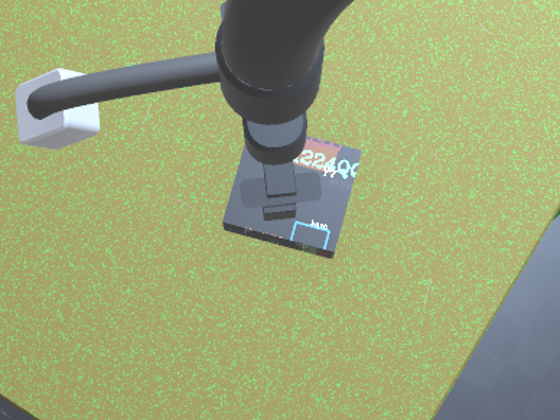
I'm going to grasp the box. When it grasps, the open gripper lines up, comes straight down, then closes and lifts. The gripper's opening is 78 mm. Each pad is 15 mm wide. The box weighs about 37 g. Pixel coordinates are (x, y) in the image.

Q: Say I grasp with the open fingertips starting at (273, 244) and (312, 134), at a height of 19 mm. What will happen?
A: It's held firmly, and lifts cleanly.
